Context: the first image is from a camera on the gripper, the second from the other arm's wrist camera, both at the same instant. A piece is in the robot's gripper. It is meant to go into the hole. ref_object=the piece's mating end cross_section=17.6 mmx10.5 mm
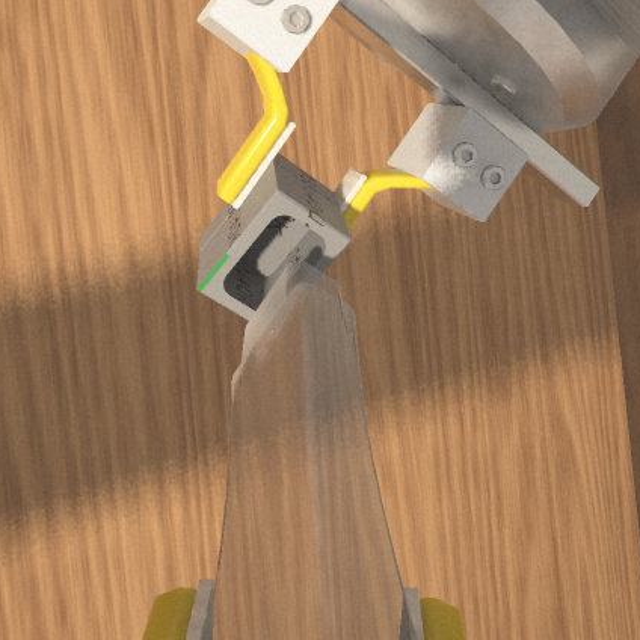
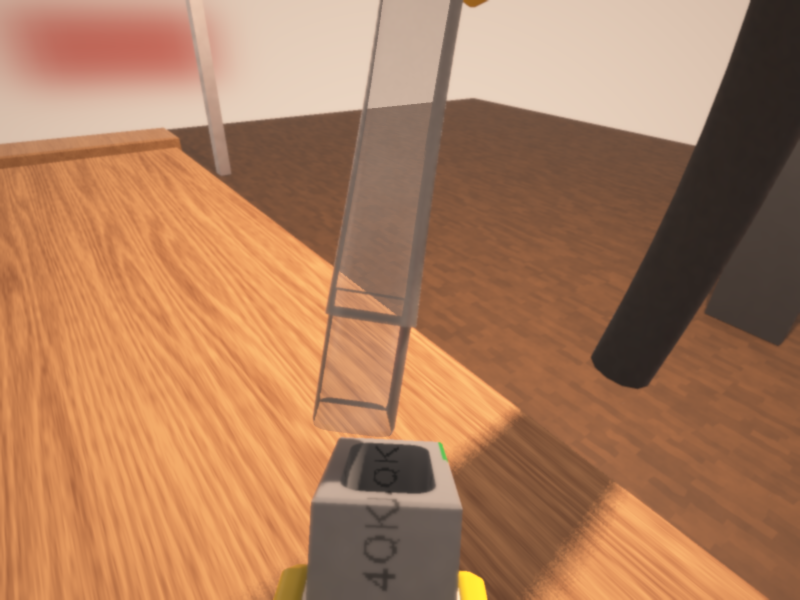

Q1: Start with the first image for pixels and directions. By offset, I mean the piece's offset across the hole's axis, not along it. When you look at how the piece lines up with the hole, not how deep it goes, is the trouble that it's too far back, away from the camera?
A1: Yes

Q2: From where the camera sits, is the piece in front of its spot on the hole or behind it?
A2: behind

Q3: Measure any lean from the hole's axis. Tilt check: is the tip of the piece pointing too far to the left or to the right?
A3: right

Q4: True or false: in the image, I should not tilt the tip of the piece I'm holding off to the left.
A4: False

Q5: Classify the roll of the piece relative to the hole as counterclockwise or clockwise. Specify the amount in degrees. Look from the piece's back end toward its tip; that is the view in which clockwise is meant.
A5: 5° counterclockwise

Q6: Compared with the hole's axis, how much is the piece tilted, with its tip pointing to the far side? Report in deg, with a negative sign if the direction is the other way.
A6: 5

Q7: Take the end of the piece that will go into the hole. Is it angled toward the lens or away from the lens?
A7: Away from the lens
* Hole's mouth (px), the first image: (274, 265)
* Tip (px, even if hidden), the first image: (292, 308)
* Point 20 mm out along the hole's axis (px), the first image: (282, 326)
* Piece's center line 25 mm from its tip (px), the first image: (294, 387)
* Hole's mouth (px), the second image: (389, 464)
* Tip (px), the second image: (353, 415)
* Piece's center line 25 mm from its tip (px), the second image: (381, 237)
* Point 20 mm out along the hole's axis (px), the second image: (397, 316)
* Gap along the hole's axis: 5.8 mm
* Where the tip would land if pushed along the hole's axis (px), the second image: (350, 456)
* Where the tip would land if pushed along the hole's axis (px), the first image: (289, 291)

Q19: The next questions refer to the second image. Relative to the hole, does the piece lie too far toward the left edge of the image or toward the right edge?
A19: It lies too far toward the left edge.

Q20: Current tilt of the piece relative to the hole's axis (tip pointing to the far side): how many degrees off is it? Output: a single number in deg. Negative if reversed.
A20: 1
